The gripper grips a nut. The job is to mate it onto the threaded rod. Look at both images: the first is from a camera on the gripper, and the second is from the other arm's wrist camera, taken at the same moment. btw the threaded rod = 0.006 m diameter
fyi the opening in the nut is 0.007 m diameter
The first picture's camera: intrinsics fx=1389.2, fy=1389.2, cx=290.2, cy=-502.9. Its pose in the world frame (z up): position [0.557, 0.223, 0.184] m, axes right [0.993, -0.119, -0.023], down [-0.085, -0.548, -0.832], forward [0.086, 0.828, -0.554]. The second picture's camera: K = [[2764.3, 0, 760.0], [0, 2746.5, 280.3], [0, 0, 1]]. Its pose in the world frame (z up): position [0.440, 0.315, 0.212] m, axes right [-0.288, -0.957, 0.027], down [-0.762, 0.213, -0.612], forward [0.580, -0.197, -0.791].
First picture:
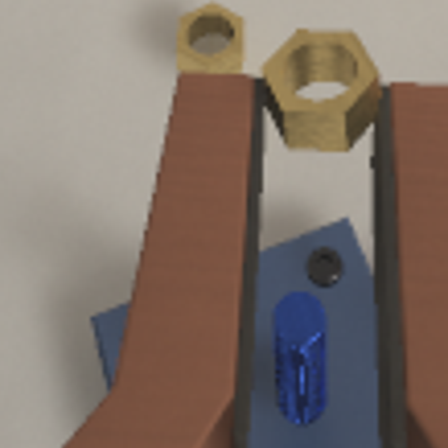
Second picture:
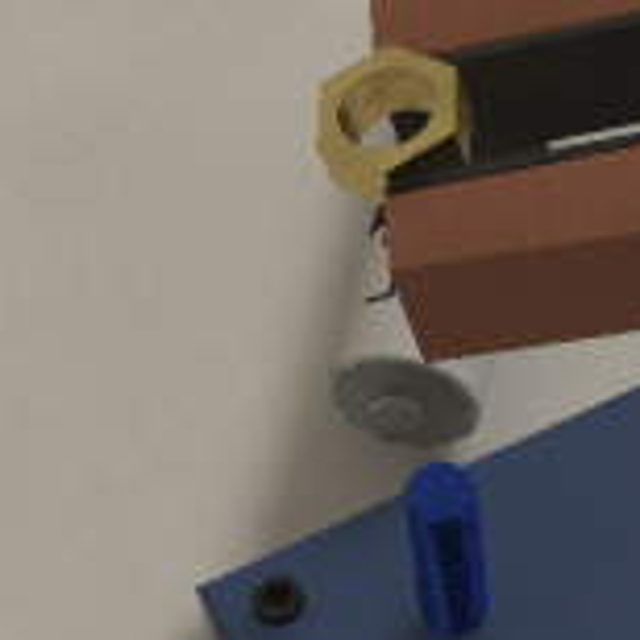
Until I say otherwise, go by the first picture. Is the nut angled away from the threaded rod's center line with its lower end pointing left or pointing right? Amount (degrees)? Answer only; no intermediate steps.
right, 3°
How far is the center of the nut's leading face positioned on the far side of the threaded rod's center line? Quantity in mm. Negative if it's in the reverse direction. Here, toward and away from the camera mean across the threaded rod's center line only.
-0.4
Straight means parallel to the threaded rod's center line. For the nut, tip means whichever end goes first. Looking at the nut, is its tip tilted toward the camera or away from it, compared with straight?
toward
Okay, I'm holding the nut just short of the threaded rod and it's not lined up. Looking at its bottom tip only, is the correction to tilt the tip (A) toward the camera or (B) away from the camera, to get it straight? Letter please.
B
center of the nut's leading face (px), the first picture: x=323, y=110
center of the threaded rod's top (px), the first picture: x=299, y=317
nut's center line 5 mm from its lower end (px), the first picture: x=319, y=70
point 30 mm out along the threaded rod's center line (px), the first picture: x=293, y=161
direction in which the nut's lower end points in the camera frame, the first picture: [0.08, 0.91, 0.40]
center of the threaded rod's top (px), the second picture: x=440, y=489
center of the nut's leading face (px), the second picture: x=404, y=149
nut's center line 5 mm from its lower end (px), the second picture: x=386, y=108
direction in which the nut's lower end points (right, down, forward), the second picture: [0.14, 0.53, 0.83]
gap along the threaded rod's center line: 38.9 mm
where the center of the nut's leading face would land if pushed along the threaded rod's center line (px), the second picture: x=440, y=457
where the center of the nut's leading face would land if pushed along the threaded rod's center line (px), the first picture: x=327, y=319
